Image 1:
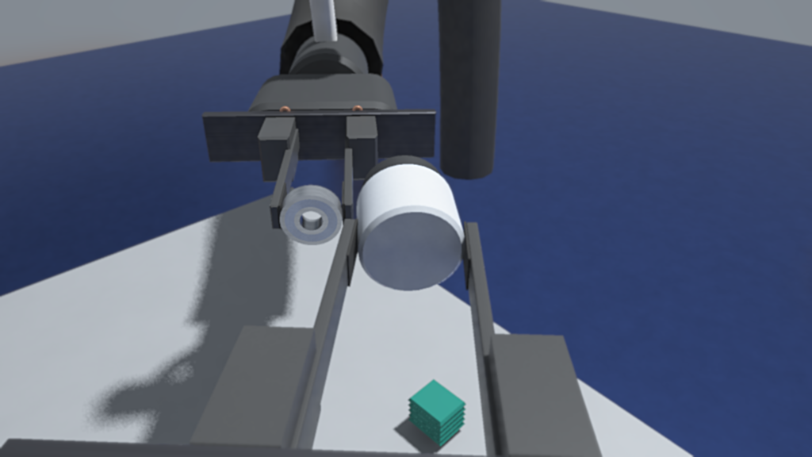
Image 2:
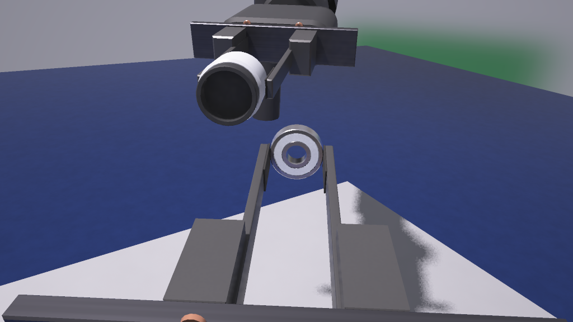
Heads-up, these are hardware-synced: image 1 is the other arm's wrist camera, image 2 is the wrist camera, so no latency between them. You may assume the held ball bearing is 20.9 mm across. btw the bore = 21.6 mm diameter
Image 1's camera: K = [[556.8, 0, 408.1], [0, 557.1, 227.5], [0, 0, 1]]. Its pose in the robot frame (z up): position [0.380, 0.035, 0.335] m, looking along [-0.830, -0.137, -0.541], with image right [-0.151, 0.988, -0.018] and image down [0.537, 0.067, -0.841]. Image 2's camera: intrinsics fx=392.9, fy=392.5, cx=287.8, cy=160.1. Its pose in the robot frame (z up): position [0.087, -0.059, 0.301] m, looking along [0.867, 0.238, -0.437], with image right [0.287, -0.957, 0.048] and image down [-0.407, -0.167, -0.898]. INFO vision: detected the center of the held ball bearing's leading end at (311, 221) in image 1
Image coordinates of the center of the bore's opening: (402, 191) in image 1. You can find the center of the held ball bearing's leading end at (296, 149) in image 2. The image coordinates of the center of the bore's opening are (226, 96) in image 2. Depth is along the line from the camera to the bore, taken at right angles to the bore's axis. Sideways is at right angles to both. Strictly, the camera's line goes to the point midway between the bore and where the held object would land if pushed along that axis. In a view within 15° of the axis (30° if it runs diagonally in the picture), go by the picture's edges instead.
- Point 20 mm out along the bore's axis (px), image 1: (398, 161)
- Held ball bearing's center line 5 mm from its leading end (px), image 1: (312, 212)
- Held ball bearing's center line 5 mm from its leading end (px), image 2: (296, 153)
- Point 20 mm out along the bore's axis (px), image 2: (215, 110)
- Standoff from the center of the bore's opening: 11.7 mm
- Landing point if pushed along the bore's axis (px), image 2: (297, 139)
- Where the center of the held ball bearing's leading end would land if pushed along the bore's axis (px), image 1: (309, 241)
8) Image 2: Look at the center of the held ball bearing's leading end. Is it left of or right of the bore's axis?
Right
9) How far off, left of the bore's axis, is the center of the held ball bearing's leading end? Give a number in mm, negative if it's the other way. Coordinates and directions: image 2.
-34.2
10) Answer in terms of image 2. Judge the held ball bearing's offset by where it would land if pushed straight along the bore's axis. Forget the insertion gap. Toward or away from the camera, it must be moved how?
Toward the camera
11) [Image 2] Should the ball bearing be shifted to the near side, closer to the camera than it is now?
Yes
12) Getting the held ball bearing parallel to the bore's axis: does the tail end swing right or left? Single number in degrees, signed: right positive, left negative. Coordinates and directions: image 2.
1
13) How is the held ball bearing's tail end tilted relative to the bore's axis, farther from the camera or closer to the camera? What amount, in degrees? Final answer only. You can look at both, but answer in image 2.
Closer, 1°
